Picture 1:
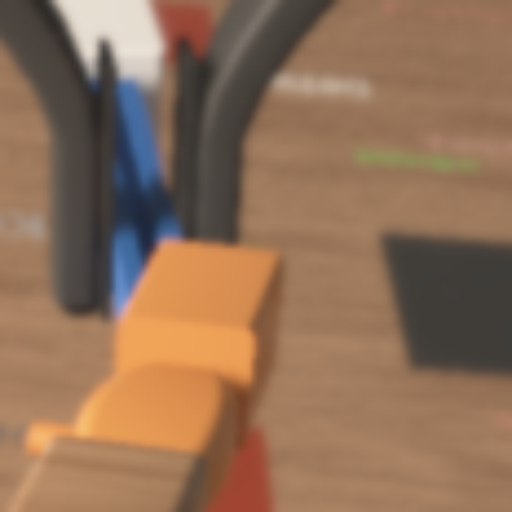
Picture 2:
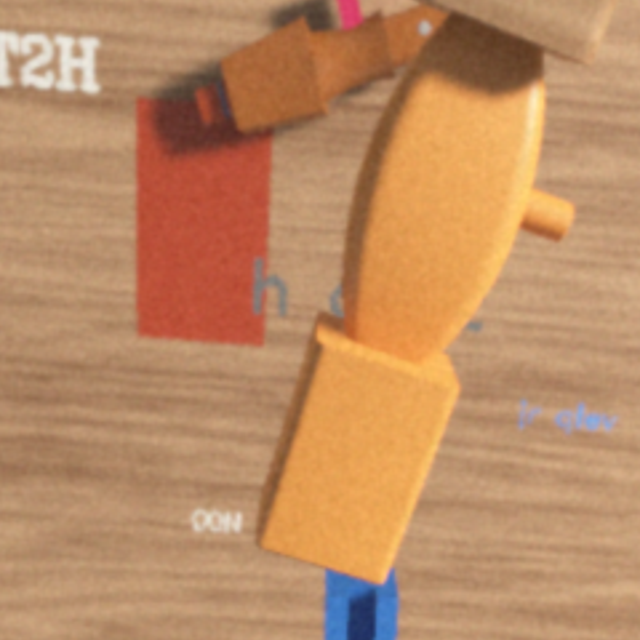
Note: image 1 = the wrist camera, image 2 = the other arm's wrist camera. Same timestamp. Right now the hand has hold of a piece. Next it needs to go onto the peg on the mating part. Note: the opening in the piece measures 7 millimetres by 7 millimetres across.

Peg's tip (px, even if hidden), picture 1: (163,339)
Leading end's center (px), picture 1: (219,304)
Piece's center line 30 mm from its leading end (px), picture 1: (146,464)
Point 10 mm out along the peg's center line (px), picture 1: (175,387)
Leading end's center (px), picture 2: (319,541)
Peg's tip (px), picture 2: (361,581)
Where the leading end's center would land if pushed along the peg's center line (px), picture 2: (318,611)
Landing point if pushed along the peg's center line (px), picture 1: (210,275)

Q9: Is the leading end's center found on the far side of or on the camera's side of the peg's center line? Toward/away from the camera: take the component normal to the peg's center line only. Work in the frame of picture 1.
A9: Camera's side

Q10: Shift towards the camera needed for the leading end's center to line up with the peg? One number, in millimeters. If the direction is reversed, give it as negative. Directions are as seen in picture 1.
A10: -4.7

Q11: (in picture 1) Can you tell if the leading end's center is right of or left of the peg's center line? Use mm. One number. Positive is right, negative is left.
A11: +5.5

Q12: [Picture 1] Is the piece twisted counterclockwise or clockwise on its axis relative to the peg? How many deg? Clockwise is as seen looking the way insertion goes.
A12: Clockwise, 1 degree

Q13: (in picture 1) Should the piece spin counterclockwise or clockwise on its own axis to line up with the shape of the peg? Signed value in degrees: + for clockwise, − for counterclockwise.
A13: -1

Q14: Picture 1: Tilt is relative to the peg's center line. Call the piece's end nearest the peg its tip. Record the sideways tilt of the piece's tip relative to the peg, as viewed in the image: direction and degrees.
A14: Right, 17°

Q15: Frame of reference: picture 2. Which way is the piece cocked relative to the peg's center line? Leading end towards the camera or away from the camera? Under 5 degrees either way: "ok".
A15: ok

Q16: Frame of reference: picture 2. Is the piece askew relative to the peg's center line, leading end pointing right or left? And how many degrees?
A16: Left, 18 degrees

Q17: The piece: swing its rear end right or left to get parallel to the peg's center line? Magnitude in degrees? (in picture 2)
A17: Left, 18 degrees
